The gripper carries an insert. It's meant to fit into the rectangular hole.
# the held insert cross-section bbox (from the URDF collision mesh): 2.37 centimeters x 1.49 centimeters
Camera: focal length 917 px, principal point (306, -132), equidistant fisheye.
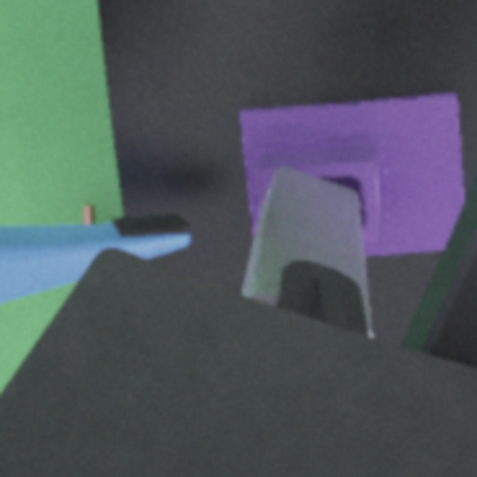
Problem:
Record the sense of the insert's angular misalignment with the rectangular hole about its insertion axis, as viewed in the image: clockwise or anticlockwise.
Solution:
clockwise
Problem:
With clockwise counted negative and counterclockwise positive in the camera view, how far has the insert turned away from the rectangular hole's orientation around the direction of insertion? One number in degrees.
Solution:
-26°
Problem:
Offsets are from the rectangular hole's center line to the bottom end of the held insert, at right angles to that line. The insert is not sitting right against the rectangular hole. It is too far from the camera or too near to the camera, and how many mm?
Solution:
Too near to the camera, by 1.7 mm.
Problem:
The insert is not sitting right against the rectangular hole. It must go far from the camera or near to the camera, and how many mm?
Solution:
Far from the camera, by 1.7 mm.
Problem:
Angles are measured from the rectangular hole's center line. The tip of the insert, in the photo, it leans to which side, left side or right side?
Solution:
left
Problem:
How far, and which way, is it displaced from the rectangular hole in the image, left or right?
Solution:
2.0 mm left
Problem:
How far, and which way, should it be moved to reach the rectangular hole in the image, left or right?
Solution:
2.0 mm right
